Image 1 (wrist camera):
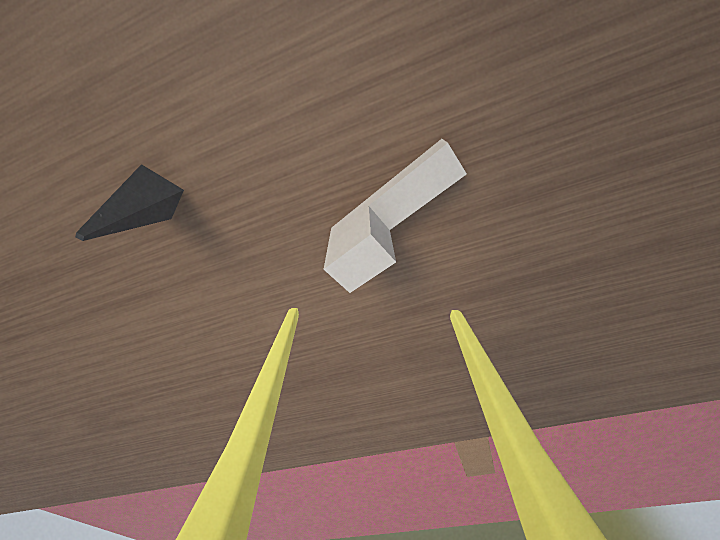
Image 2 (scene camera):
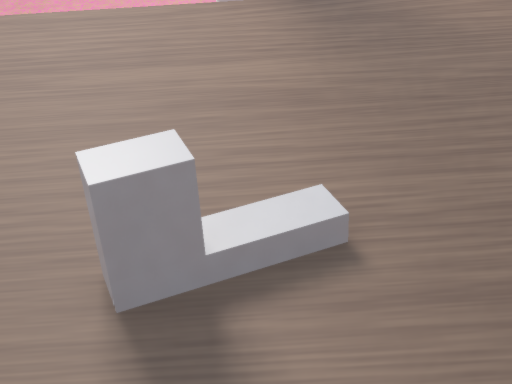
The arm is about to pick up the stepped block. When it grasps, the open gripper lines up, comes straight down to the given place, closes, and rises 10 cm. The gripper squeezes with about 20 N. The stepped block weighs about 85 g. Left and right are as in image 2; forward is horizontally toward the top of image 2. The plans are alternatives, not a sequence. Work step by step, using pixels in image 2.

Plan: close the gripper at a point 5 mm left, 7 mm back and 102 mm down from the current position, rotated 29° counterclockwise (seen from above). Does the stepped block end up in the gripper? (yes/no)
Open fingertips: [85, 236] and [241, 214]
Their height above the table: 23 mm
Way in: clear.
The fingers overlap it by 39 mm from their tips.
Width at the pads: 42 mm
Once gripped, the pads press on it about 5° from head-on.
Weight: about 85 g
Center of mass: [184, 224], 18 mm horizontally from the middle of where it's gripped
The pads can hold that.
Answer: yes

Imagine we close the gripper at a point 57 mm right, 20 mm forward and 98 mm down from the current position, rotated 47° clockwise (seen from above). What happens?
Open fingertips: [276, 145] and [345, 215]
Their height above the table: 27 mm
Way in: clear.
Between the pads: nothing. They close 11 mm short of it.
Answer: The fingers miss it, and close on air.

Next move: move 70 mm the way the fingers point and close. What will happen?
Open fingertips: [98, 141] and [246, 161]
Their height above the table: 55 mm
Way in: clear.
The fingers overlap it by 7 mm from their tips.
They only catch its edge, so the first finger pushes it aside.
Answer: A finger catches its edge, and pushes it aside.
